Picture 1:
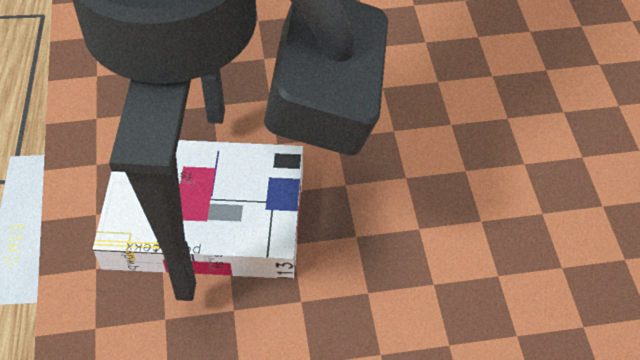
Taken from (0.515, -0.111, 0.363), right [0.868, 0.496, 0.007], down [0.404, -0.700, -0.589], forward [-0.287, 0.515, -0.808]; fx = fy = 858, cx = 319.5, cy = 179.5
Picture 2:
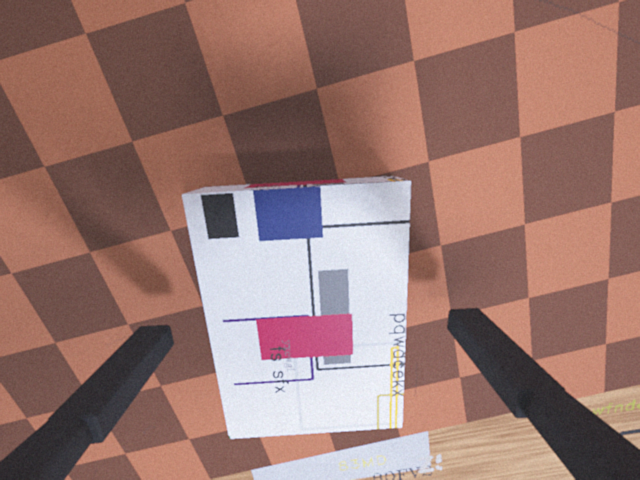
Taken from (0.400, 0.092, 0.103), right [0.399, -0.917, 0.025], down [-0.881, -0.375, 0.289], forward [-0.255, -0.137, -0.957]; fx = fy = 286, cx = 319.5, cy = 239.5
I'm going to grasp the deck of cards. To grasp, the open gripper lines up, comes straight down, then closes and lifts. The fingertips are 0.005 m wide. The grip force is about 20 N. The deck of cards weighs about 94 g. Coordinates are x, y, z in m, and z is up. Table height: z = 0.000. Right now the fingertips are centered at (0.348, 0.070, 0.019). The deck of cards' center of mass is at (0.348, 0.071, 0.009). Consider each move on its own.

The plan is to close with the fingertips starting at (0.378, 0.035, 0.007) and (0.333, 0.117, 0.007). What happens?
It's held firmly, and lifts cleanly.

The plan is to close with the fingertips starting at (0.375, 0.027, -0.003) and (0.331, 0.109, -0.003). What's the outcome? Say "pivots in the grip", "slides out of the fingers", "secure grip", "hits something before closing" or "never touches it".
hits something before closing

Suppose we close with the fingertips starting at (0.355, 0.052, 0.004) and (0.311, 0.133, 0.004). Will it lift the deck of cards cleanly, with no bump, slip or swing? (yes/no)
no

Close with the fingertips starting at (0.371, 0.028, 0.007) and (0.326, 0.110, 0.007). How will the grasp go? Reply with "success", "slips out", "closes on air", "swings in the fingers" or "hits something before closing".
success

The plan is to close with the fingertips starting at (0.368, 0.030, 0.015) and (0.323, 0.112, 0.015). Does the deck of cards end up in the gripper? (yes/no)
yes

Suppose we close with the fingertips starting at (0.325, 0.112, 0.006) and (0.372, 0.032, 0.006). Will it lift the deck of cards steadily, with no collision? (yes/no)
yes

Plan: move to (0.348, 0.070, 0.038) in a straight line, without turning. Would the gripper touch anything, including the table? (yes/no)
no

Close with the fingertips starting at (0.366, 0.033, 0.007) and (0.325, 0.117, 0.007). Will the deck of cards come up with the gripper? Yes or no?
Yes

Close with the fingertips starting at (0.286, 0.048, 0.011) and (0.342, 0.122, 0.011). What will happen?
It slips out as the fingers close.

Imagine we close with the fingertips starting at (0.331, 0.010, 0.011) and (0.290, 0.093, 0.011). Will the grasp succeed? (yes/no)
yes
